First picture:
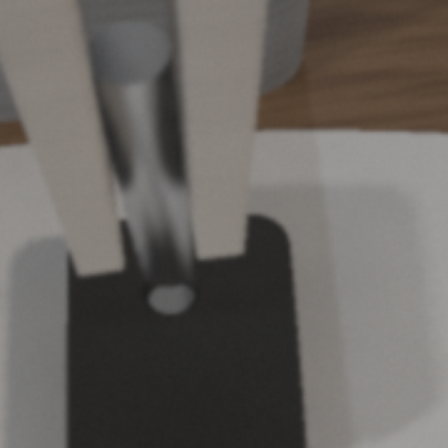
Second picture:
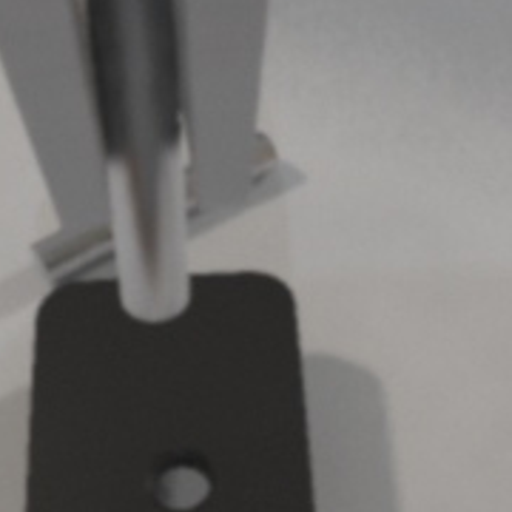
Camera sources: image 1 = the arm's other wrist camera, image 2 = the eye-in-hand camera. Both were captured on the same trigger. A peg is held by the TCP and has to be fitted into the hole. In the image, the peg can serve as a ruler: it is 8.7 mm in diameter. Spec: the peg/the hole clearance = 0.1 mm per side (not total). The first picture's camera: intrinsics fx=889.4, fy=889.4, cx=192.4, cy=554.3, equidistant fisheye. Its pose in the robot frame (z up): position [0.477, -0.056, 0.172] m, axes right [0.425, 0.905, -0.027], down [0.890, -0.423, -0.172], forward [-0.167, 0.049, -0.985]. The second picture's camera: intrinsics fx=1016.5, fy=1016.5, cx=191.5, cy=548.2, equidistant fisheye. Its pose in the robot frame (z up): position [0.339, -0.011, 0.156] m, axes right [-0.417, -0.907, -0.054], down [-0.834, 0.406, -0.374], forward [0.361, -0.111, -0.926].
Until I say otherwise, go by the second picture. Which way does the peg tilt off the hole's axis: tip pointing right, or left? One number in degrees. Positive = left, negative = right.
2

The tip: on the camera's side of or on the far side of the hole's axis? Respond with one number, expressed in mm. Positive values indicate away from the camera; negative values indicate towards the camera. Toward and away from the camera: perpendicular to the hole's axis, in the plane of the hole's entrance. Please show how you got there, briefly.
The second picture: tip at (155, 294), hole at (179, 479)
The first picture: tip at (167, 262), hole at (170, 290)
Let g be the gap along the axis, d the offset away from the second picture's camera, and s the offset to the right in the second picture
s ≈ 0.4 mm
In the second picture it looks 24.0 mm out along the axis: 0.44 g + 0.9 d = 24.0
In the first picture it looks 4.5 mm out along the axis: 0.46 g - 0.89 d - 0.03 s = 4.5
Solving: g = 31.6 mm, d = 11.2 mm
Answer: 11.2

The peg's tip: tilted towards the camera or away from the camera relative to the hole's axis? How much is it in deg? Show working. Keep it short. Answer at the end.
If it were straight, the peg would be seen about 37° from end-on
It's seen about 41° from end-on
Its upper end leans 41 - 37 = 4° away from the camera, so its tip points towards the camera
Answer: towards, 4 deg
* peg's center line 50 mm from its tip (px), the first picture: (130, 67)
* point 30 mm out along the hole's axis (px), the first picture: (161, 207)
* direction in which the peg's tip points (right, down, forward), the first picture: [0.05, 0.10, 0.99]
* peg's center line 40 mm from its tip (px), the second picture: (133, 40)
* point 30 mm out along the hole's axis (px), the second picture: (164, 374)
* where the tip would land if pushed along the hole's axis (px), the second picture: (172, 415)
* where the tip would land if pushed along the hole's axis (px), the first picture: (176, 343)

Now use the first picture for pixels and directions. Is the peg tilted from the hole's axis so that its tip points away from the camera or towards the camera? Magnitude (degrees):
away, 4 deg

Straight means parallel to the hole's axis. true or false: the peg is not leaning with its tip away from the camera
false
